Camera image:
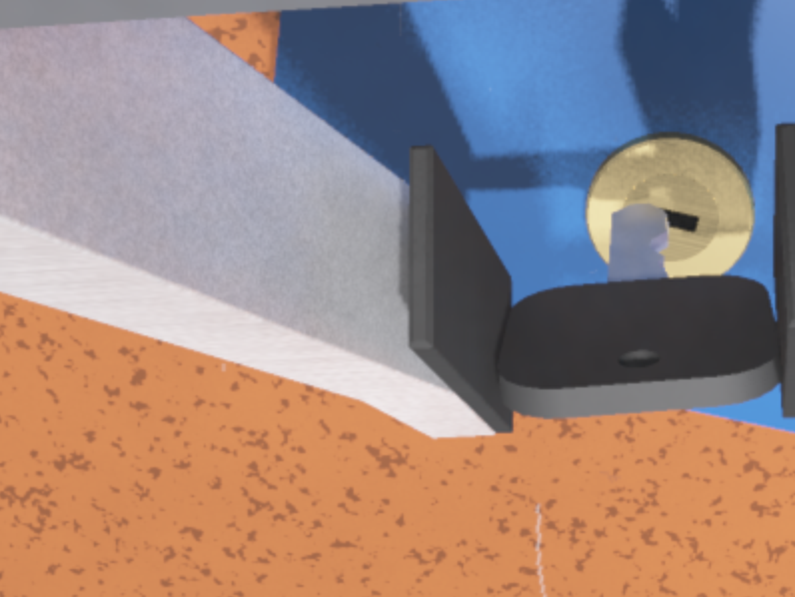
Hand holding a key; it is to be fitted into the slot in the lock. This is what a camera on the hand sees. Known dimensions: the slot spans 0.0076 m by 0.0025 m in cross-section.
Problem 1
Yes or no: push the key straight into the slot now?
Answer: No. Tilt the key's back end 9 degrees further from the camera, pivoting on its tip. Twist it 18 degrees clockwise, as seen from its back end. Move the key 3.9 mm to the right and 4.2 mm further from the camera. Then push it straight in.
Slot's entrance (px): (670, 218)
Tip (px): (640, 211)
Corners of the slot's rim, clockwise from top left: (644, 203), (700, 216), (695, 233), (640, 220)
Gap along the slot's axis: 6.8 mm
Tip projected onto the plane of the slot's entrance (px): (642, 188)
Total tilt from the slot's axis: 9 degrees
